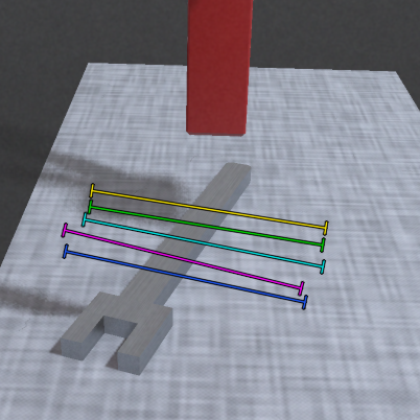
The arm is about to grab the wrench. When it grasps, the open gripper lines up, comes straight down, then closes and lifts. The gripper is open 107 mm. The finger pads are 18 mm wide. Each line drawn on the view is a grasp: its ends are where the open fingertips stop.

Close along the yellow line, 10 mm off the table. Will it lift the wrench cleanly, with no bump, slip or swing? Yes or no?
No
